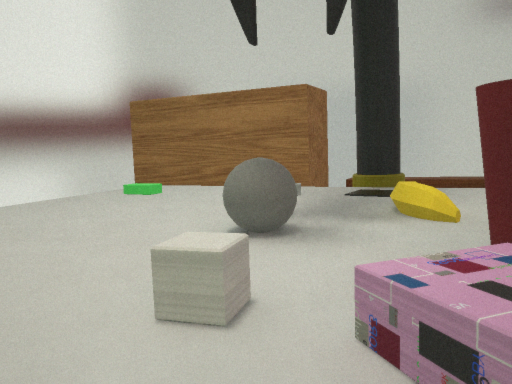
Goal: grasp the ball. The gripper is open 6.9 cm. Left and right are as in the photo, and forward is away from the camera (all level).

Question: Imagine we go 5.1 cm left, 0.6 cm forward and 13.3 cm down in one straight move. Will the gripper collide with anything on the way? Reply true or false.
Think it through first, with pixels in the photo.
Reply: Path of the gripper's tip: (290, 39) to (239, 188)
Height above the table: 17.0 cm to 3.6 cm
After 11.9 cm, a finger hits the ball at (280, 164).
Answer: true
